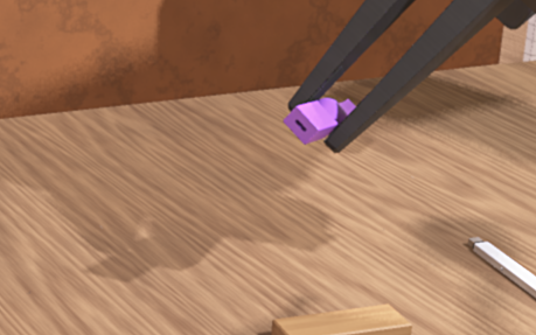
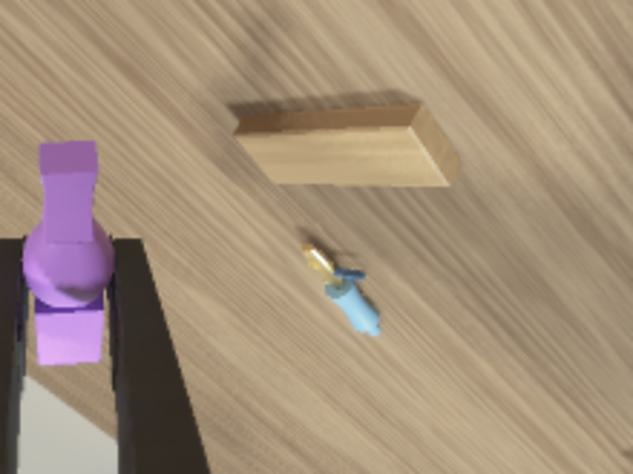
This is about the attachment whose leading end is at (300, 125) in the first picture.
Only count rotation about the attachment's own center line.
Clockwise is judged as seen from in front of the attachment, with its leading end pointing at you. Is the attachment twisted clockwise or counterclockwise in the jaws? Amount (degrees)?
clockwise, 4 deg

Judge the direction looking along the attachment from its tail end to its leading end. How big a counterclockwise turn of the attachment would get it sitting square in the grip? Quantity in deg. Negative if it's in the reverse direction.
-4
